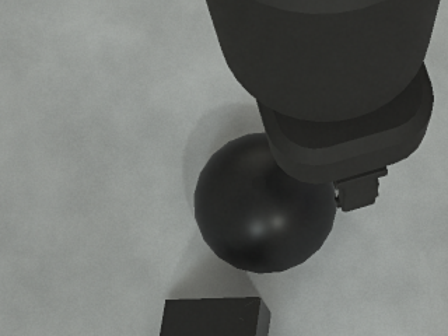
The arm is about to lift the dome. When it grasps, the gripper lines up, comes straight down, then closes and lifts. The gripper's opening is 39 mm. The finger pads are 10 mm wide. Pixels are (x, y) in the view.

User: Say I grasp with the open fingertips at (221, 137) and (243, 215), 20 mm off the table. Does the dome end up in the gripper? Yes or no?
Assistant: No
